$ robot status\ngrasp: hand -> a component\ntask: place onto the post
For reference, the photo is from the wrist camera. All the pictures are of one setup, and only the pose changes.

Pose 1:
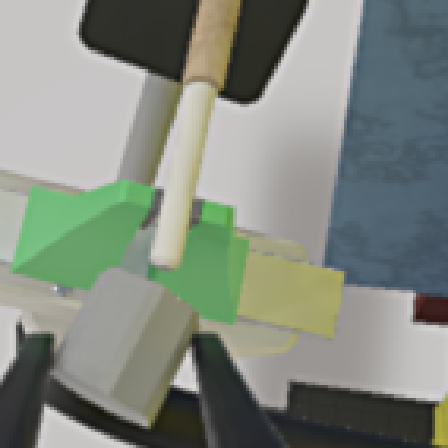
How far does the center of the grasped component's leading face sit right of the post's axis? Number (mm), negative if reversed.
-1.1

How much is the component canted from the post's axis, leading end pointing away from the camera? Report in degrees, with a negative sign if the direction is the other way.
0

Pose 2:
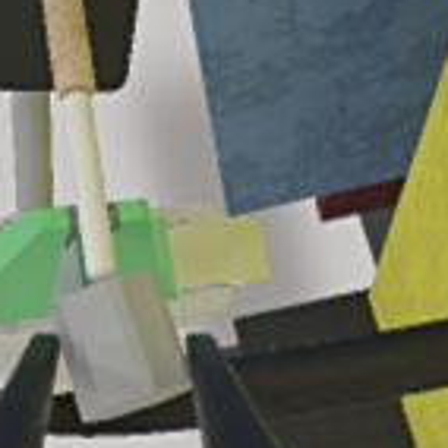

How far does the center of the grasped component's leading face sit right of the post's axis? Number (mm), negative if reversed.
0.0

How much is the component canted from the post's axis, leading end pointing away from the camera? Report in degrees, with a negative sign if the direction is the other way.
-1

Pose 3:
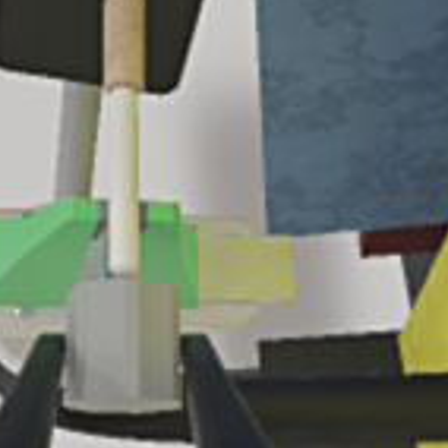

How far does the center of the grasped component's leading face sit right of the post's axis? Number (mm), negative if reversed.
0.0

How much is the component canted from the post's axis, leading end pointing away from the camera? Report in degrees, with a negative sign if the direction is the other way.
0

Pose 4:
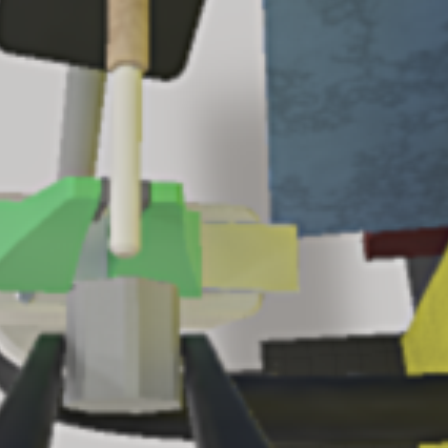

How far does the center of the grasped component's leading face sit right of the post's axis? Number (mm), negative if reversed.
0.0

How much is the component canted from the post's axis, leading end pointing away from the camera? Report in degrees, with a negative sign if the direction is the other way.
0
